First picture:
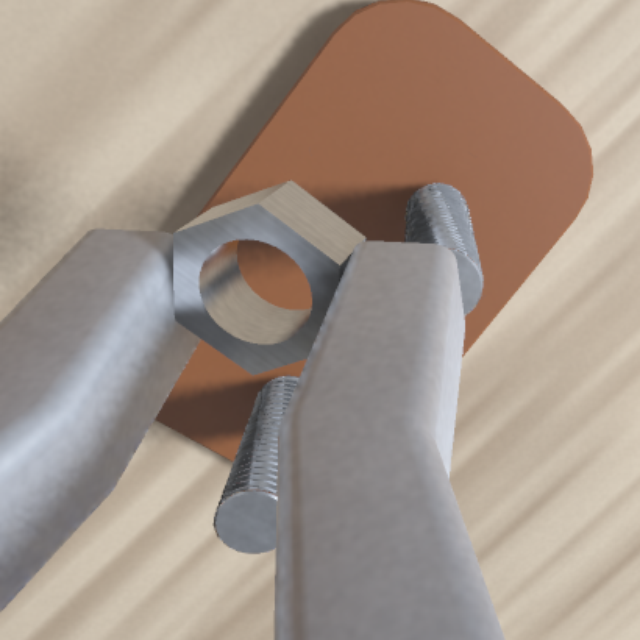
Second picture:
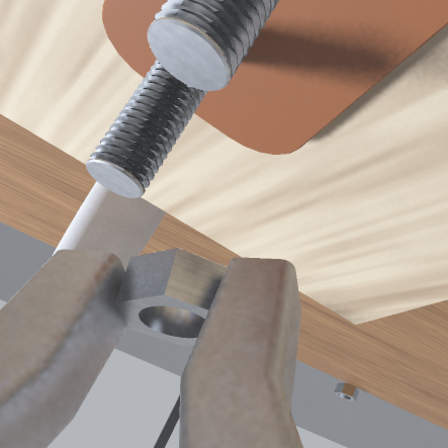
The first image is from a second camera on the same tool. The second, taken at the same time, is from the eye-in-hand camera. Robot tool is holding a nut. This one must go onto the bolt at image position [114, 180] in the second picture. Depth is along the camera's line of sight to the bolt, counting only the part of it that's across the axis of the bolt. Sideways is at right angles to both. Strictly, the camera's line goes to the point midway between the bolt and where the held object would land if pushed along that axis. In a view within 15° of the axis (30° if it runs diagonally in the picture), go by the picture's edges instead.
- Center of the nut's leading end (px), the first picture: [288, 262]
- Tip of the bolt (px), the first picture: [443, 286]
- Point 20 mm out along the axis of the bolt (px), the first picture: [450, 371]
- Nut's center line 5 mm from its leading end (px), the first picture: [264, 284]
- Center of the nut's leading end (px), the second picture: [188, 276]
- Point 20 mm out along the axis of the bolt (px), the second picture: [28, 311]
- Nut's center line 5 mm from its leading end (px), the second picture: [179, 310]
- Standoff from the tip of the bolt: 8.0 mm
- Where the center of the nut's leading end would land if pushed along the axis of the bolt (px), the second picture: [214, 227]
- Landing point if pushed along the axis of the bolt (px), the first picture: [300, 235]

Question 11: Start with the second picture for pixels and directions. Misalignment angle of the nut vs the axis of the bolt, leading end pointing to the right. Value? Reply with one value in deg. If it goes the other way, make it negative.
-10

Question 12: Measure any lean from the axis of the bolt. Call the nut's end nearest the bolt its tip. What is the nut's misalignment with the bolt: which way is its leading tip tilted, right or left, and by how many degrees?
Left, 10 degrees

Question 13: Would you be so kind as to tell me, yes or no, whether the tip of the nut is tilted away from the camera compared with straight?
Yes

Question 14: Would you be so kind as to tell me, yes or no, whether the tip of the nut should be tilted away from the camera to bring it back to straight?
No

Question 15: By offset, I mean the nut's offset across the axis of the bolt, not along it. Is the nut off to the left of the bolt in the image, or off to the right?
It's off to the right.

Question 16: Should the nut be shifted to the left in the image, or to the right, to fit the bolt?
It should be shifted to the left.
